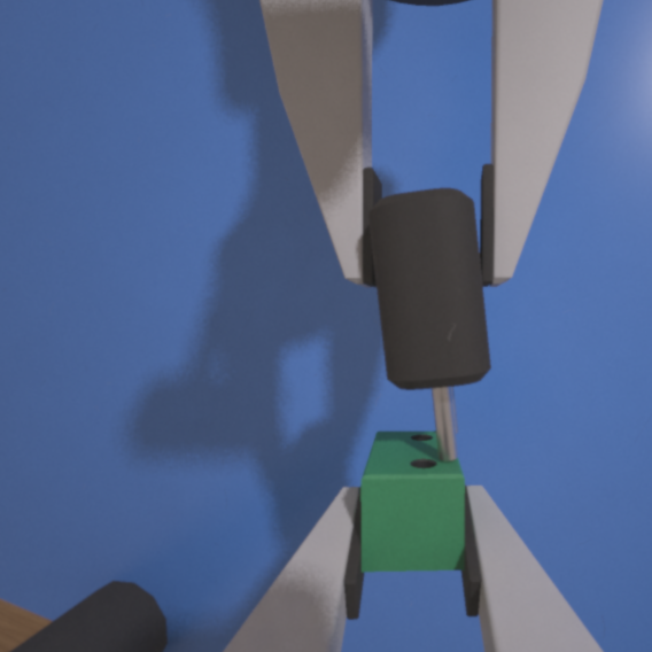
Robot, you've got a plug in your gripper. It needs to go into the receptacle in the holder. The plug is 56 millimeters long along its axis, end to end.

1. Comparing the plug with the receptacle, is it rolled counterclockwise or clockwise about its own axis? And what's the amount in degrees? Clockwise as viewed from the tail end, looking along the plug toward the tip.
clockwise, 7°
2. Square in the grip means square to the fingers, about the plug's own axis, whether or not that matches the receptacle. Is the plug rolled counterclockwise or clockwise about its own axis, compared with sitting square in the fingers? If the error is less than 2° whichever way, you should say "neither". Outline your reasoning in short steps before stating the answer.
Across its tip, its midline runs from (441, 446) to (458, 444)
Square in the fingers, that would run from (441, 446) to (458, 444)
So it's rolled about 0°
Answer: neither
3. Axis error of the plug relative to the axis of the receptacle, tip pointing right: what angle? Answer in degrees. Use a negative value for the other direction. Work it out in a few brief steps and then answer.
Tip at (449, 445)
50 mm back along its center line: (427, 239)
If it were straight, that would be at (451, 238)
The difference has a component of 23.3 px left
At about 4.19 px/mm, that's 23.3 / 4.19 = 5.6 mm
Its tail end leans asin(5.6 / 50) = 6° that way, so its tip points right
Answer: 6
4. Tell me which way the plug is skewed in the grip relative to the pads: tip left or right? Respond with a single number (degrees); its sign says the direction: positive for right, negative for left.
6
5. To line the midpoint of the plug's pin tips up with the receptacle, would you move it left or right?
left
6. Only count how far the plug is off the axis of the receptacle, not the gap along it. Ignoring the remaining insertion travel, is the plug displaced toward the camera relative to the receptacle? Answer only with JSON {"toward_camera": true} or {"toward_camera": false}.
{"toward_camera": false}
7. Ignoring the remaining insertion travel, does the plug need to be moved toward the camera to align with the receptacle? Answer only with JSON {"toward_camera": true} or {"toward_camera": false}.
{"toward_camera": true}
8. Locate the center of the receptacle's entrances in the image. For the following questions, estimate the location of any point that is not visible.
(422, 449)
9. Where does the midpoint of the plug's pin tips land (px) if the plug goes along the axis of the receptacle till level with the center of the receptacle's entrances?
(449, 447)
